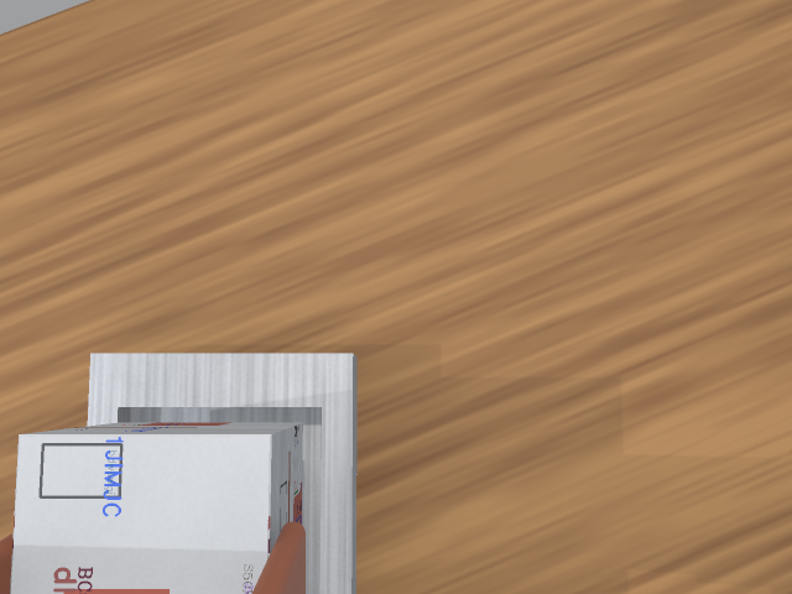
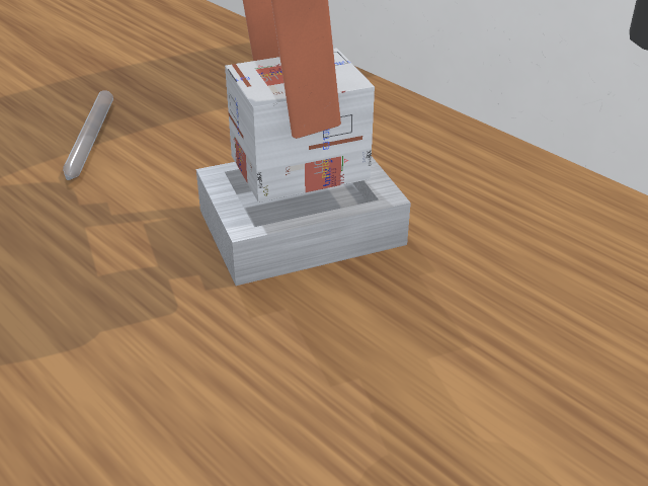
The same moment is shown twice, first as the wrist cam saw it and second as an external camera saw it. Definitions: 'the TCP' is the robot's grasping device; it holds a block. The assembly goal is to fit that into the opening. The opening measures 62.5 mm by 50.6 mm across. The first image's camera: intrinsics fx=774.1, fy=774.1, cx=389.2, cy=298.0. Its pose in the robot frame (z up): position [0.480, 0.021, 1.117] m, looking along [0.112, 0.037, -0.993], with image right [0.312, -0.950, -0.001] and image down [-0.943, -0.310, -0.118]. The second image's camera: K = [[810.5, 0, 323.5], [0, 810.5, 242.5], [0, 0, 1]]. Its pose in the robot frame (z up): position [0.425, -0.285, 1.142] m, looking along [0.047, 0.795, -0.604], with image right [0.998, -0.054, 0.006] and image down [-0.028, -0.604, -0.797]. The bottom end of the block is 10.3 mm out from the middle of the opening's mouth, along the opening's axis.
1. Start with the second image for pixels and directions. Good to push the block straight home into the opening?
Yes. It's lined up and straight, so slide it straight in.
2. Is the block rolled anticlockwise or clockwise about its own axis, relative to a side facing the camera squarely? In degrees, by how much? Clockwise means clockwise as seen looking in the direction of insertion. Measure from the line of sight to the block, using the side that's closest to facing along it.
19° anticlockwise
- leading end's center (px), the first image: (206, 544)
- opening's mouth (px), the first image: (216, 536)
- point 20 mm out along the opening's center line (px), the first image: (196, 553)
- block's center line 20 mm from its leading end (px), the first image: (183, 564)
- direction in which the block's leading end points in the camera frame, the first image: [0.00, 0.12, 0.99]
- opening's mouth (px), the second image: (299, 185)
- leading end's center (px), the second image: (299, 167)
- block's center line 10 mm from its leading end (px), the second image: (299, 149)
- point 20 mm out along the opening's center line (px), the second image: (299, 150)
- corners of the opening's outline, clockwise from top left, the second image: (224, 171), (339, 149), (378, 199), (254, 227)
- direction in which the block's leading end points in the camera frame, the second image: [-0.01, 0.80, 0.60]
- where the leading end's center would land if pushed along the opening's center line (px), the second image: (299, 185)
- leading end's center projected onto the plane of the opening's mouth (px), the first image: (216, 536)
